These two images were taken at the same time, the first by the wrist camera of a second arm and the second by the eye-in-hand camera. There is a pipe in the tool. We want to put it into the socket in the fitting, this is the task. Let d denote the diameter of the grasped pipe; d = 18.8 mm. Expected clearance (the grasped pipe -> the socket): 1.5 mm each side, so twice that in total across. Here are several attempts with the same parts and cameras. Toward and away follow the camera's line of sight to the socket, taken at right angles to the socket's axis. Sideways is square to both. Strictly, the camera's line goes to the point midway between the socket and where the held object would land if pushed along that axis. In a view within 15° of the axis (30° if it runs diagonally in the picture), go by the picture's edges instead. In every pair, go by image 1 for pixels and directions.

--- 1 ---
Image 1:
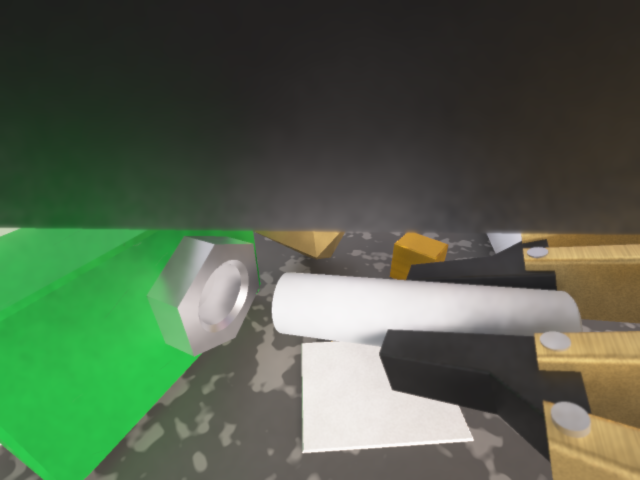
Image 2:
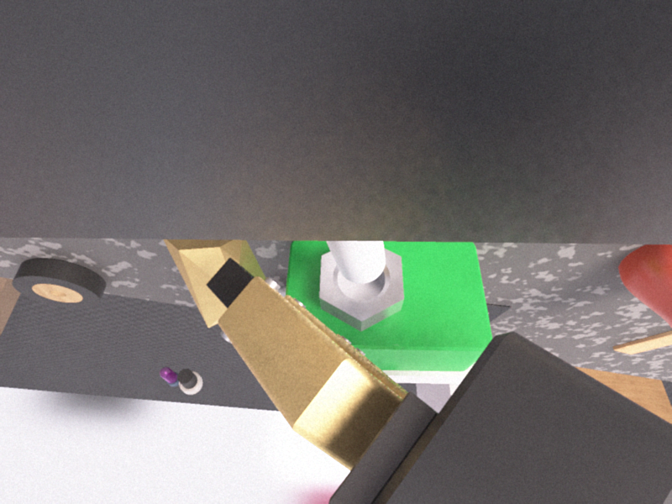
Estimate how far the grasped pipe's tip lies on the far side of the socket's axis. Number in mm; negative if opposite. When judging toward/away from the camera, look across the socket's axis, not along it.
-3.6
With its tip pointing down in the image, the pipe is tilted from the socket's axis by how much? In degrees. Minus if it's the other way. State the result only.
11
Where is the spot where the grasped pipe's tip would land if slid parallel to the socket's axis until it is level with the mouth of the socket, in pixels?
(225, 281)
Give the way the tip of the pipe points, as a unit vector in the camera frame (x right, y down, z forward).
[-0.95, -0.03, 0.32]

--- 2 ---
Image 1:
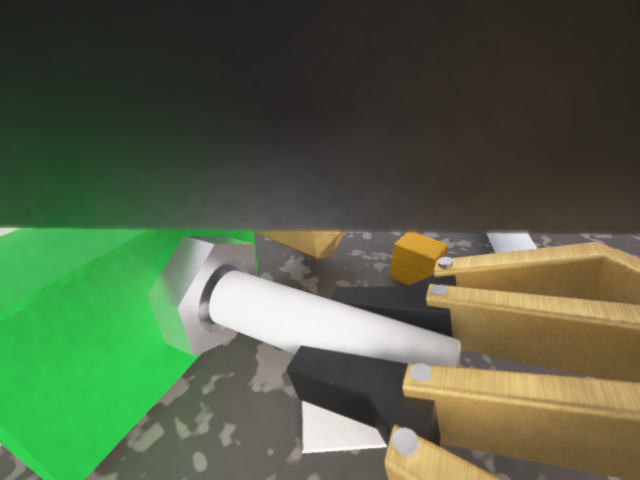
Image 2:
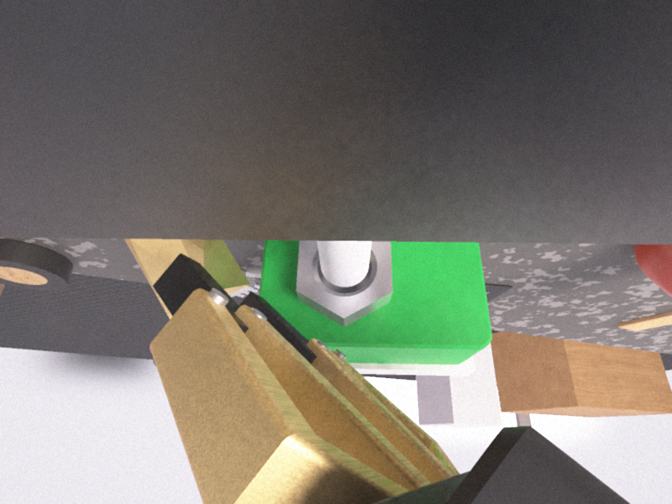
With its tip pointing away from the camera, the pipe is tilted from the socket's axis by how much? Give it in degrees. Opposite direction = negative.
0
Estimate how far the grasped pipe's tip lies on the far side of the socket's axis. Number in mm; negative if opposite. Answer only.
0.0
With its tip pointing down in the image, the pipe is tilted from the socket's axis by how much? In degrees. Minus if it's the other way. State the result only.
0
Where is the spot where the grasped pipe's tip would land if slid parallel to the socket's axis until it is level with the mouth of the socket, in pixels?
(226, 295)
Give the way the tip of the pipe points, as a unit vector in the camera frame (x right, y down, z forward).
[-0.91, -0.22, 0.36]

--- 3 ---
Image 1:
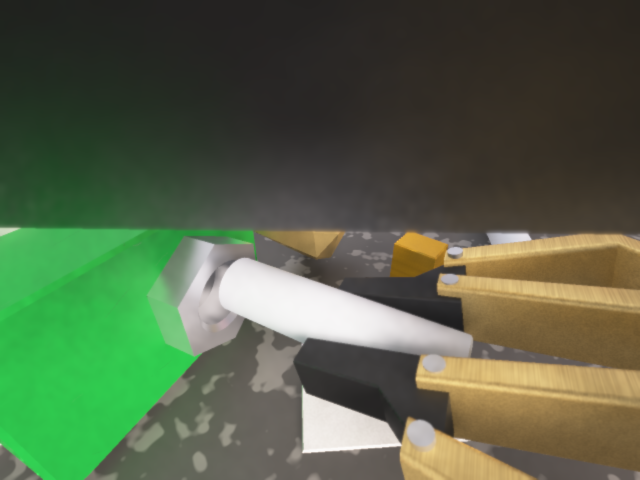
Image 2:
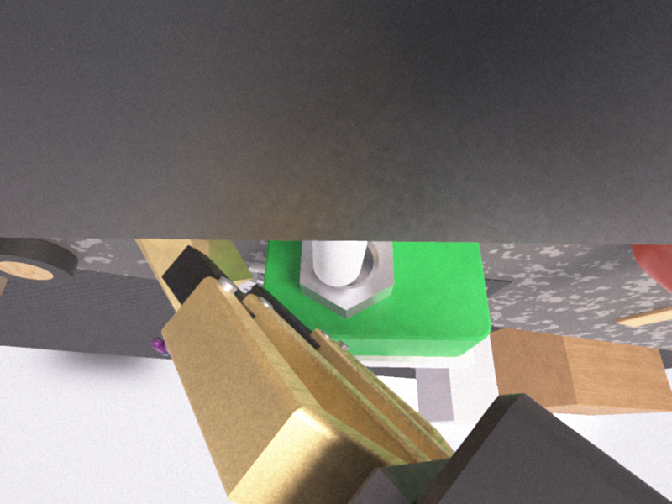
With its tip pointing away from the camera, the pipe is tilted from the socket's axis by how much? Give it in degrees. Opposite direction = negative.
2
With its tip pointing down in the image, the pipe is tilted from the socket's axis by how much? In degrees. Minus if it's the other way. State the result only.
-3
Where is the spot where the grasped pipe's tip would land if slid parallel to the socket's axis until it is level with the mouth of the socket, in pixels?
(231, 281)
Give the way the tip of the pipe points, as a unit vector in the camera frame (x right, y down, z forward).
[-0.88, -0.25, 0.41]

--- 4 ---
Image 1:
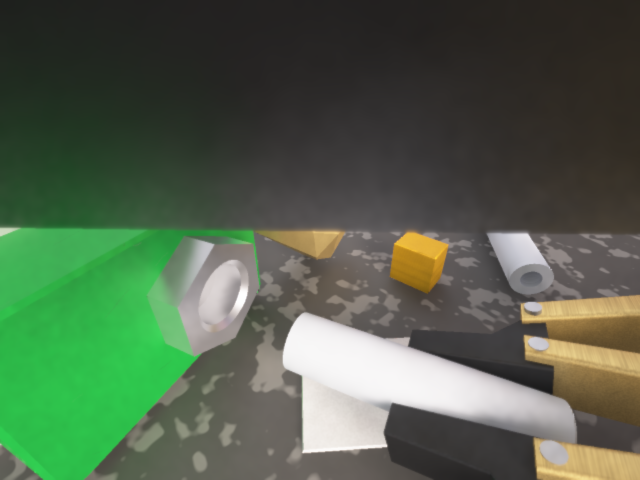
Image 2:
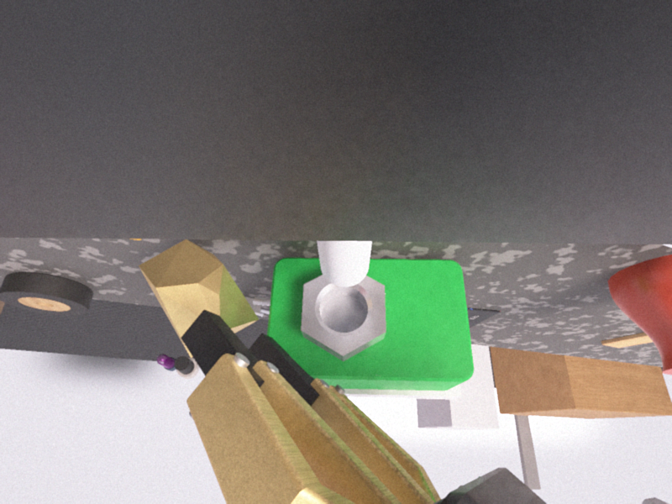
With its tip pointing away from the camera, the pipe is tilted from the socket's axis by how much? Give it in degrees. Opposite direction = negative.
0
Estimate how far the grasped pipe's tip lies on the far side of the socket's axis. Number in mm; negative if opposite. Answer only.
6.7
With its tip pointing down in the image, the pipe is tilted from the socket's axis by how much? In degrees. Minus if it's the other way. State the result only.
0
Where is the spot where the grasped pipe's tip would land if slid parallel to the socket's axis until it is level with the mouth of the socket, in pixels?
(229, 314)
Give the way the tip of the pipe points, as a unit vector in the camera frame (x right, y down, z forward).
[-0.91, -0.22, 0.36]

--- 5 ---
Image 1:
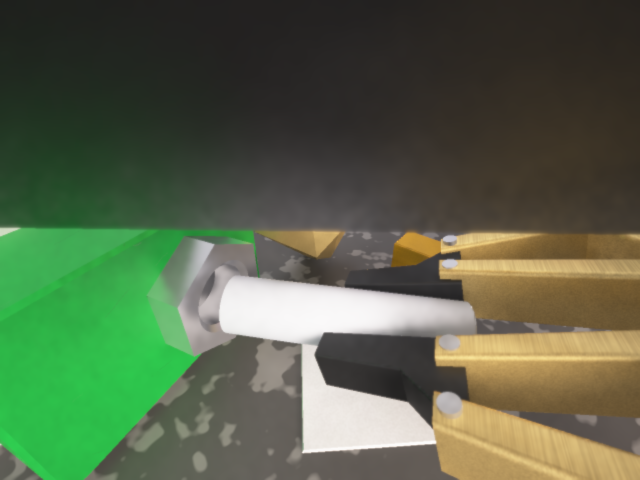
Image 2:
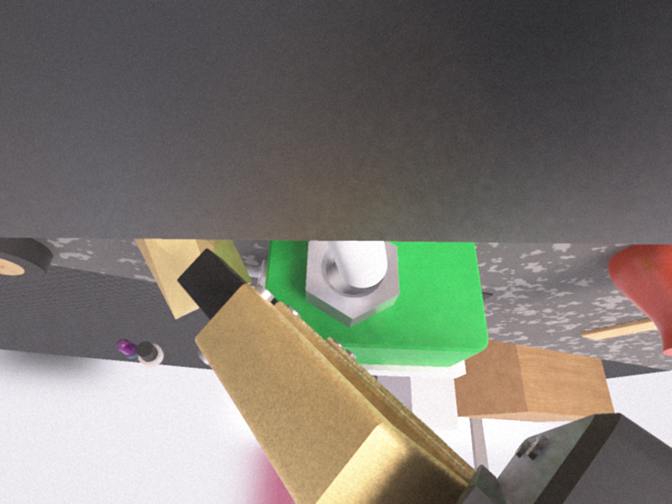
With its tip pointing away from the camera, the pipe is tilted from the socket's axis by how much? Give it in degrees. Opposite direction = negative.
-9
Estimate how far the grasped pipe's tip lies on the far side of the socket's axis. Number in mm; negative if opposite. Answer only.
-3.0
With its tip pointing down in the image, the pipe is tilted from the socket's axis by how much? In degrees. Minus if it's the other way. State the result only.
11
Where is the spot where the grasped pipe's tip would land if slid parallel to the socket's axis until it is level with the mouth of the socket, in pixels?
(219, 298)
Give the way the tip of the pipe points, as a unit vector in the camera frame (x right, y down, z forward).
[-0.98, -0.09, 0.16]

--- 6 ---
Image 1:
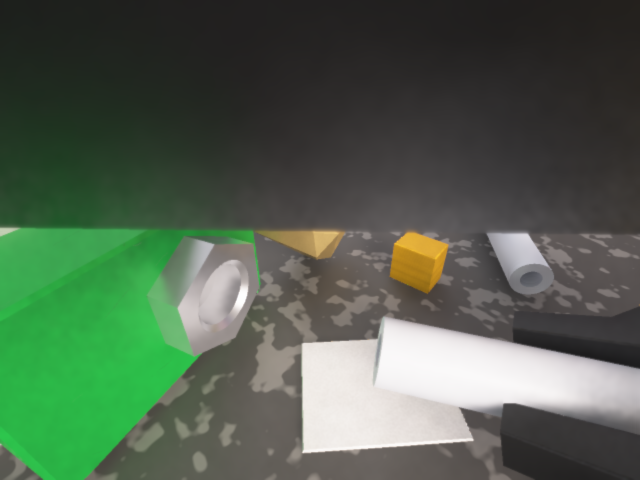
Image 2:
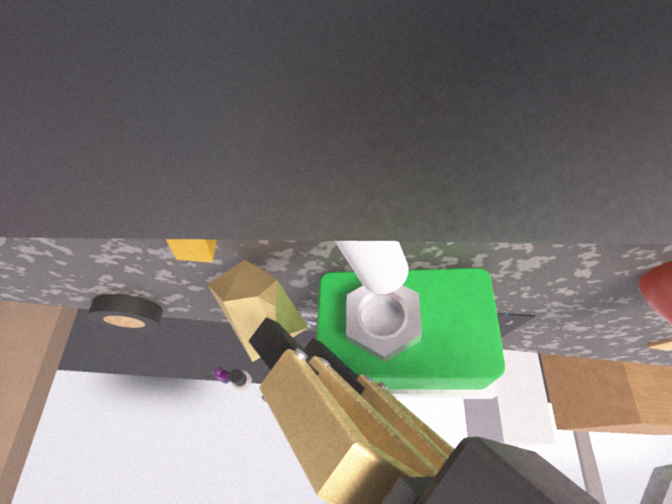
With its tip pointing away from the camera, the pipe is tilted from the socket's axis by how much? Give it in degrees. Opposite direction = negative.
-11
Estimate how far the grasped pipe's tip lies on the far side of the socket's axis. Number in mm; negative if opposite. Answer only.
-2.4
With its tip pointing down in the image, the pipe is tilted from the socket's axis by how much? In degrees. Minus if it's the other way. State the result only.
7
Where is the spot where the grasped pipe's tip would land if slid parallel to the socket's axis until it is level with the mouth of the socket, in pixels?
(221, 294)
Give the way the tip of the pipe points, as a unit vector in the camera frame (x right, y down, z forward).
[-0.97, -0.17, 0.15]
